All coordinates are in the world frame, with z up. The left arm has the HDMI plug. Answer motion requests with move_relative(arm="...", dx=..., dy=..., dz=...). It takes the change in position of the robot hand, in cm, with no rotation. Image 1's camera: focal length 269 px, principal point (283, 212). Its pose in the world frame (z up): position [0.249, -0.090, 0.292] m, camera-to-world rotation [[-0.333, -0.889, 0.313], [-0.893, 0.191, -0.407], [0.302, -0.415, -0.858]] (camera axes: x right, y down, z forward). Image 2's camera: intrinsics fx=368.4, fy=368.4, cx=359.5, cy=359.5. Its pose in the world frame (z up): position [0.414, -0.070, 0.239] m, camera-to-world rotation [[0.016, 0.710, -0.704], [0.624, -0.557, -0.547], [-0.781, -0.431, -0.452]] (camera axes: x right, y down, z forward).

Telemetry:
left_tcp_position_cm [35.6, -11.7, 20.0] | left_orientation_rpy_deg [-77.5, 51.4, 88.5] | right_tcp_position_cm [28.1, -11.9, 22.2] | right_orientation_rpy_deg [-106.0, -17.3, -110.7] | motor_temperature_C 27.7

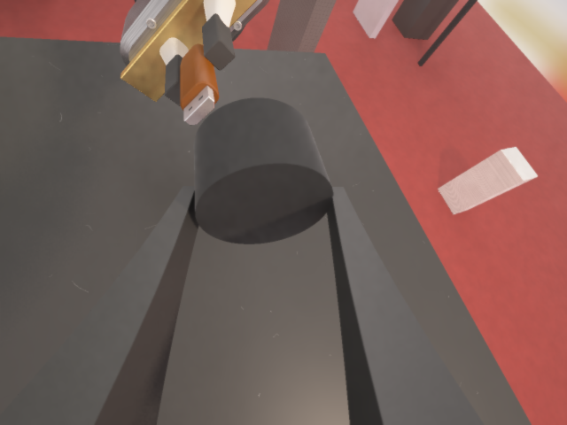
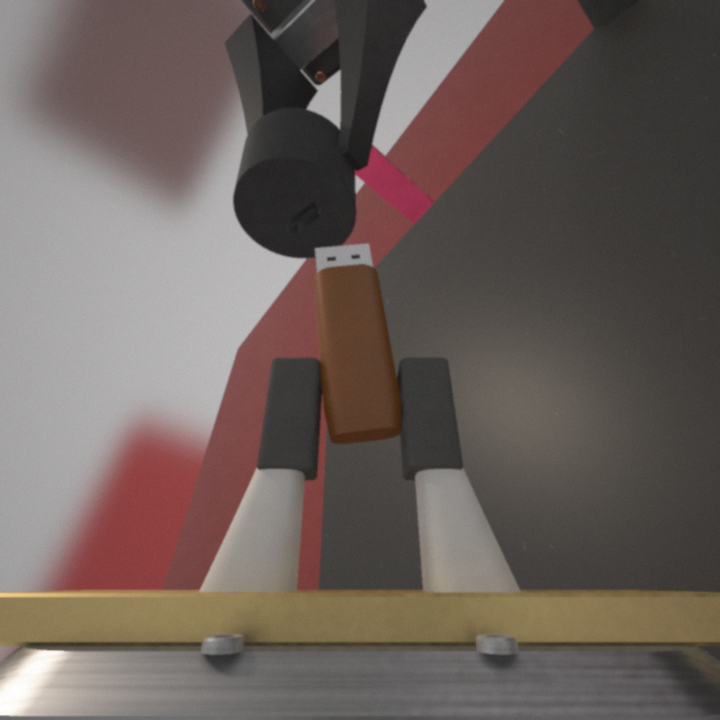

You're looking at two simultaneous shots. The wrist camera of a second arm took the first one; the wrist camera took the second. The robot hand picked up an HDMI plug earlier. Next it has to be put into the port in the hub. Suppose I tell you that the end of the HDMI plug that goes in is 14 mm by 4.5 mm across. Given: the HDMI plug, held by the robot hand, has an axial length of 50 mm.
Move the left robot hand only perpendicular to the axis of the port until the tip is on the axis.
move_relative(arm="left", dx=-0.3, dy=-1.6, dz=0.4)
